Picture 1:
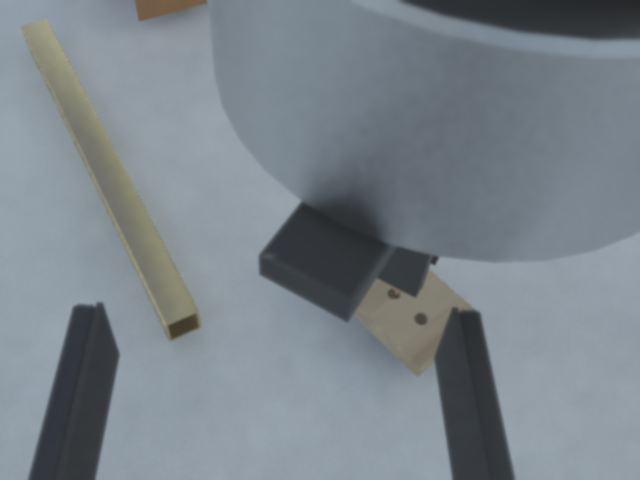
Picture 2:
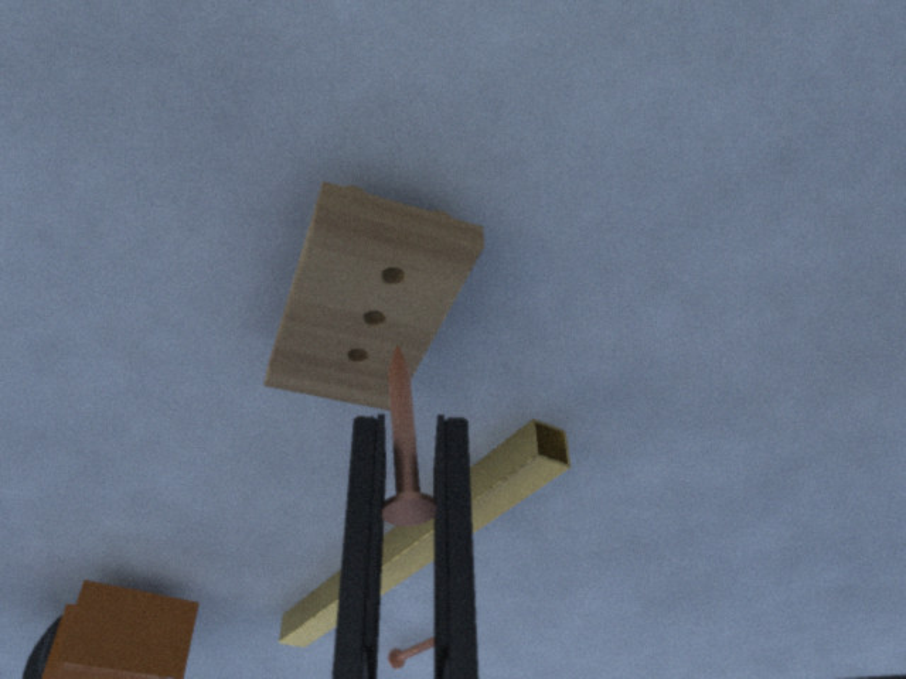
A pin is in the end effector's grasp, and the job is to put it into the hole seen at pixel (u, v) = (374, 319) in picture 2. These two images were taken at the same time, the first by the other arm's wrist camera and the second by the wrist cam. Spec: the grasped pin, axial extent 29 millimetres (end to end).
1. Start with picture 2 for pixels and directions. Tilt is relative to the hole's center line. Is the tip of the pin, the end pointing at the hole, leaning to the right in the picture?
No
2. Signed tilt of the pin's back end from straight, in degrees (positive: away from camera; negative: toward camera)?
-1.6°
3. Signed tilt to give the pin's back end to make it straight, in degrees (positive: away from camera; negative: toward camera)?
+1.6°
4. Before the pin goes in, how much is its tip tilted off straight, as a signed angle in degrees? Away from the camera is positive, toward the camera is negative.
+1.6°
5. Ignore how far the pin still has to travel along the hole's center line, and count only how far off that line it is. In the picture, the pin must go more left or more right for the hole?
More left
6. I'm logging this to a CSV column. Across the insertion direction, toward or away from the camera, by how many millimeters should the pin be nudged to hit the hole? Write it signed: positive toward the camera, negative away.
-2
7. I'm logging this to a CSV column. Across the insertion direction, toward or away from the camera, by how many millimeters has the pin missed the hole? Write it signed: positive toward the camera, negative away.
2
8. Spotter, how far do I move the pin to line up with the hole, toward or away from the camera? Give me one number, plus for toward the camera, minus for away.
-2 mm
